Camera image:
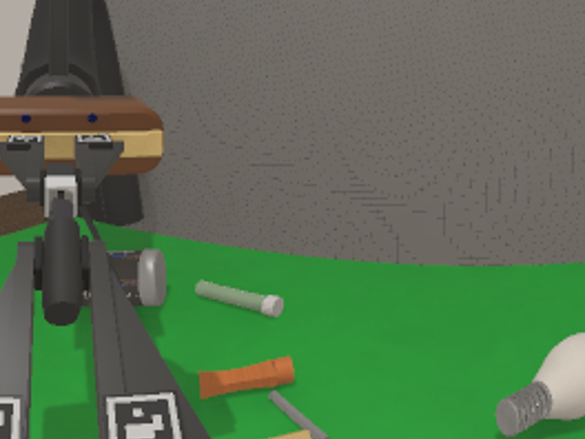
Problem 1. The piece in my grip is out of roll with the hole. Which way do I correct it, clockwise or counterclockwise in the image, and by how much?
Counterclockwise, by 13°.
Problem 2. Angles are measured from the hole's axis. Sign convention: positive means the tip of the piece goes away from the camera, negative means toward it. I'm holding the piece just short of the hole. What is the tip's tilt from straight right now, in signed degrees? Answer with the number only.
-21
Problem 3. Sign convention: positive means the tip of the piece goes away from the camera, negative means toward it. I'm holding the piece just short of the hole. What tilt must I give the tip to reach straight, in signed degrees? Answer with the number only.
21
